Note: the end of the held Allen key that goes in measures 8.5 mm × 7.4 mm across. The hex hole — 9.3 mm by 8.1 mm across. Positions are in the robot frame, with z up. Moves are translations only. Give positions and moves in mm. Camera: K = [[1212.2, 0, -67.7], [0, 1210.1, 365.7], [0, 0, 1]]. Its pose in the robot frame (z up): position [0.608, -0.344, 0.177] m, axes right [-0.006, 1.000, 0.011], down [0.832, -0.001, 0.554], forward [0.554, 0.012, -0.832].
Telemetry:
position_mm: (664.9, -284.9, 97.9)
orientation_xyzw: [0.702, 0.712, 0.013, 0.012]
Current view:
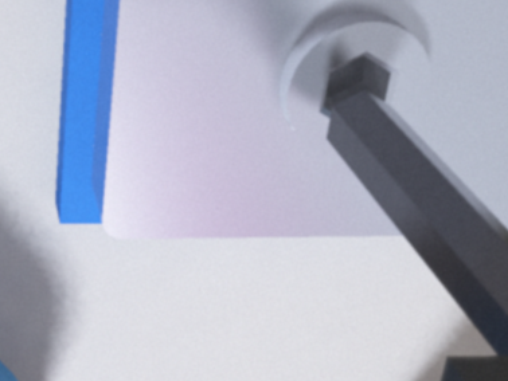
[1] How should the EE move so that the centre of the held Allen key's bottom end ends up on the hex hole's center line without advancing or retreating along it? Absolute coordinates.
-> (664.0, -282.5, 97.9)
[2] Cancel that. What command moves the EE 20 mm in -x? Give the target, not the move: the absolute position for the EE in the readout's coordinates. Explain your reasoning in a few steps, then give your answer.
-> Now at (664.9, -284.9, 97.9)
Move by (-20.0, 0.0, 0.0)
x: 664.9 - 20.0 = 644.9
y: -284.9 + 0.0 = -284.9
z: 97.9 + 0.0 = 97.9
=> (644.9, -284.9, 97.9)
